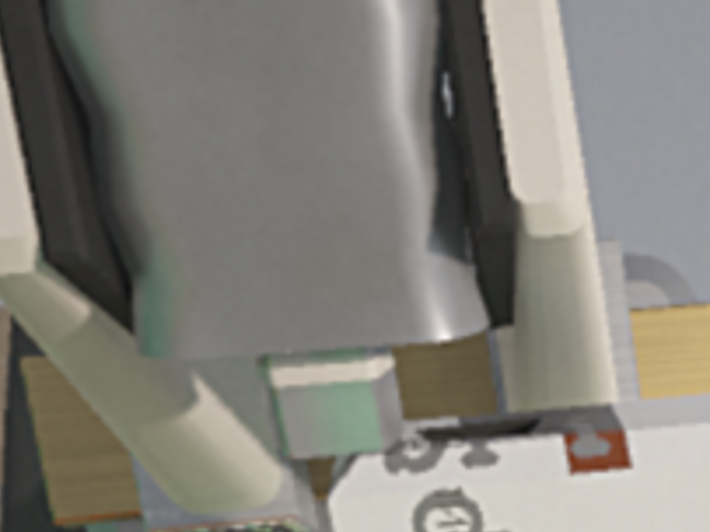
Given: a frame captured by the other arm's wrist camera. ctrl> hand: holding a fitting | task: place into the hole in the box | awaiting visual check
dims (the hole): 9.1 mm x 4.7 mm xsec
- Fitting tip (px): x=339, y=446
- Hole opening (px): x=479, y=430
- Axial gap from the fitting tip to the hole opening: 0.2 mm

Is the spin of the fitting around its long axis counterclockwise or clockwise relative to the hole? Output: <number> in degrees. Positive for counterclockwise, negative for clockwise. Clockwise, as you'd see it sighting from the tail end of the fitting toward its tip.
0.0
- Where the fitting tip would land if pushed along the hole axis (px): x=340, y=450

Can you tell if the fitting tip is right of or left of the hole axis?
Left

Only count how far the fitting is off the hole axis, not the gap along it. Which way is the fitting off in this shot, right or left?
It's off to the left.
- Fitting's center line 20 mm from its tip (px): x=273, y=116
